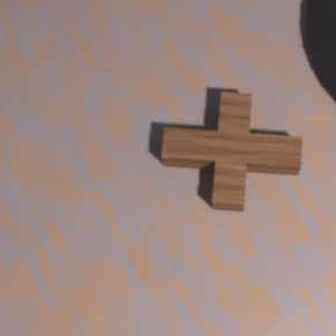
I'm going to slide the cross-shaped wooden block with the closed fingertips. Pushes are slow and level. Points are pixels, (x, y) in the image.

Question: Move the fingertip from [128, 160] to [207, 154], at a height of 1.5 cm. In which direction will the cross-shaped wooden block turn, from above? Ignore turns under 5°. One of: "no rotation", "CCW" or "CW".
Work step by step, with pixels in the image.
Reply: In the image, it goes mostly right.
The center of mass is at [232, 152].
The push's line passes through the center of mass.
Pushing right, through the center of mass, slides it with almost no turn.
Answer: no rotation
